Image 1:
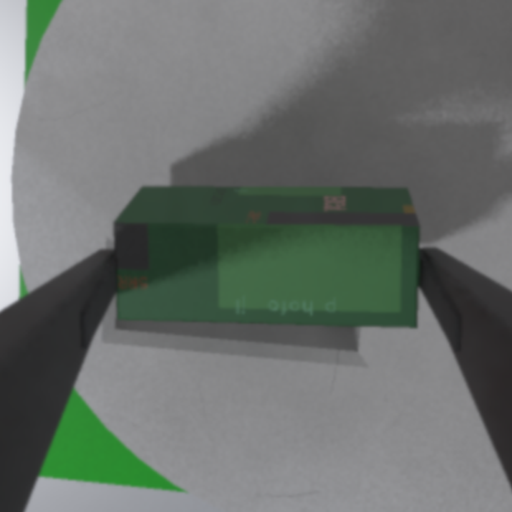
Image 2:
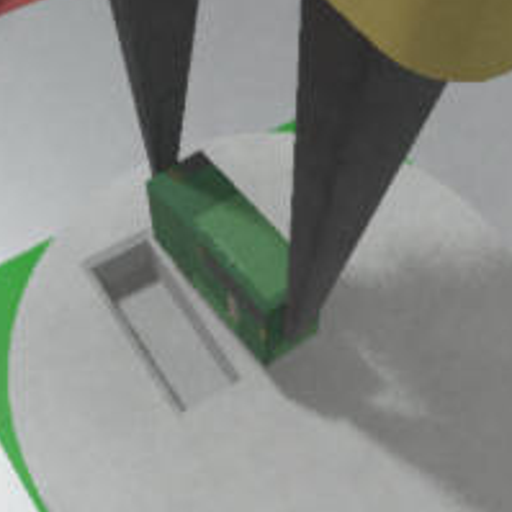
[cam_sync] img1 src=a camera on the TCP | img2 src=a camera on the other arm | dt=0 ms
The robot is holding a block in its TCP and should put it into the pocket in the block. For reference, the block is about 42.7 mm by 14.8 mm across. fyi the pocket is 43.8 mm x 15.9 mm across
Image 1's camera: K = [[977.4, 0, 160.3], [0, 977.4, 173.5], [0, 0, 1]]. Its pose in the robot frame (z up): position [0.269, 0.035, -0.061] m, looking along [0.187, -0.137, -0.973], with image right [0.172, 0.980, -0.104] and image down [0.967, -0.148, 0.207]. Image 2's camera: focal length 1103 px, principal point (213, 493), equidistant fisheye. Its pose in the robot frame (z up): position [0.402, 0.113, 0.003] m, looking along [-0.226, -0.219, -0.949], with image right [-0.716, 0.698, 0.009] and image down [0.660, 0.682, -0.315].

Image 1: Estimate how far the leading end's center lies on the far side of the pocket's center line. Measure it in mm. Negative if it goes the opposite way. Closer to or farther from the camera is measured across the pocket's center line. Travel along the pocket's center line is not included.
-16

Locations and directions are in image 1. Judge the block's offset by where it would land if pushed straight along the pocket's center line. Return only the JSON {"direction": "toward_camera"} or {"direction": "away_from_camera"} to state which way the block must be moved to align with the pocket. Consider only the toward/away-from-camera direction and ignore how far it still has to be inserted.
{"direction": "away_from_camera"}

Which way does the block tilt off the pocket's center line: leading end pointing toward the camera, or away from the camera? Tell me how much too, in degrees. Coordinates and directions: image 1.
toward, 1.0°

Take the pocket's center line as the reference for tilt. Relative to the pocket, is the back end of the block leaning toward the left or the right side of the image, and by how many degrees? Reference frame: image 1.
Toward the left side, 3.6 degrees

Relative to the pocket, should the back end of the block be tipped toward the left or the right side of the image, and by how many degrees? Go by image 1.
Toward the right side, 3.6 degrees

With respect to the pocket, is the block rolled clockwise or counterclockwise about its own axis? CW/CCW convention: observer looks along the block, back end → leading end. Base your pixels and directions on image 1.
counterclockwise

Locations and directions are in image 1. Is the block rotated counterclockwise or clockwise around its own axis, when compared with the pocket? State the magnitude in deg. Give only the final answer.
counterclockwise, 5.1°
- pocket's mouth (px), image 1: (237, 302)
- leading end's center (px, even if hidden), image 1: (272, 229)
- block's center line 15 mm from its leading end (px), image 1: (266, 257)
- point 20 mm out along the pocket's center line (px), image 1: (234, 345)
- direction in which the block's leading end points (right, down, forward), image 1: [0.17, -0.22, 0.96]
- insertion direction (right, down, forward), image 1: [0.10, -0.21, 0.97]
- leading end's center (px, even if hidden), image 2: (234, 285)
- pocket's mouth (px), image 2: (164, 318)
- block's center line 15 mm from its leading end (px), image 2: (232, 248)
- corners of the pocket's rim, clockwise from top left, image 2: (89, 264), (147, 235), (242, 375), (182, 408)
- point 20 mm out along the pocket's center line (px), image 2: (161, 276)
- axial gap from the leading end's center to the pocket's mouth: 8 mm
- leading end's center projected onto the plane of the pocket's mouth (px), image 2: (233, 302)
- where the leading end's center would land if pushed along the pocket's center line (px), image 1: (272, 216)

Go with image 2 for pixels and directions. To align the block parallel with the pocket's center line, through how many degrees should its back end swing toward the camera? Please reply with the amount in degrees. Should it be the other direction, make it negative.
2.5
